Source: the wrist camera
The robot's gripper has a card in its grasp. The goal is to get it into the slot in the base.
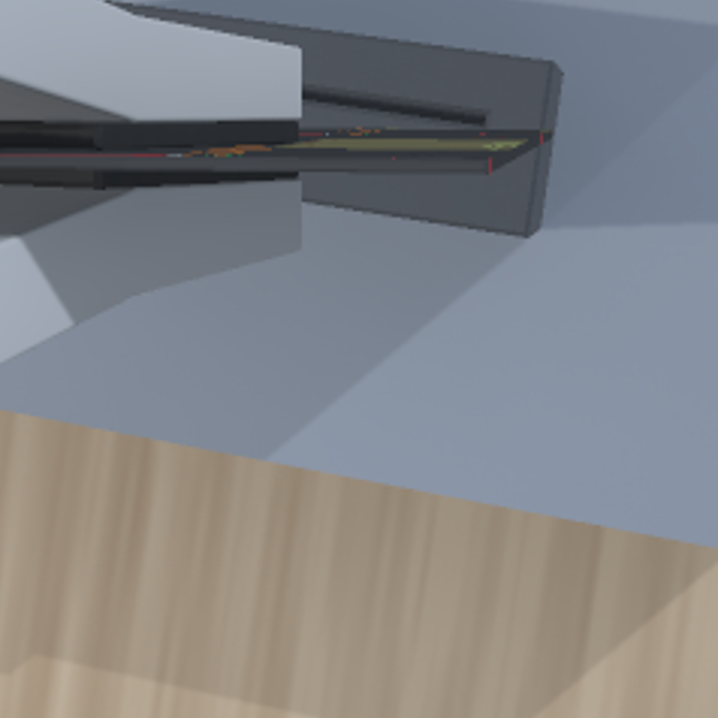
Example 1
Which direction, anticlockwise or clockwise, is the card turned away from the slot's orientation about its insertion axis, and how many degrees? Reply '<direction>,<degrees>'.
anticlockwise,8
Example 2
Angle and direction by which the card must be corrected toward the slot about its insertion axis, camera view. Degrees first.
8° clockwise
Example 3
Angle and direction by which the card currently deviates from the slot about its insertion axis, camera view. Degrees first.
8° counterclockwise
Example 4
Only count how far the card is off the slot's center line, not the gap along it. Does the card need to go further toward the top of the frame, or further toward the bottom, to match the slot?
Further toward the top
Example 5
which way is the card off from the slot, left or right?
right
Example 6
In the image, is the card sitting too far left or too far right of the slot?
Right
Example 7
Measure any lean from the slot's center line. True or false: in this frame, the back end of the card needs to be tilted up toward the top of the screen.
True
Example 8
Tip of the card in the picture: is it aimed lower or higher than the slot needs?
higher
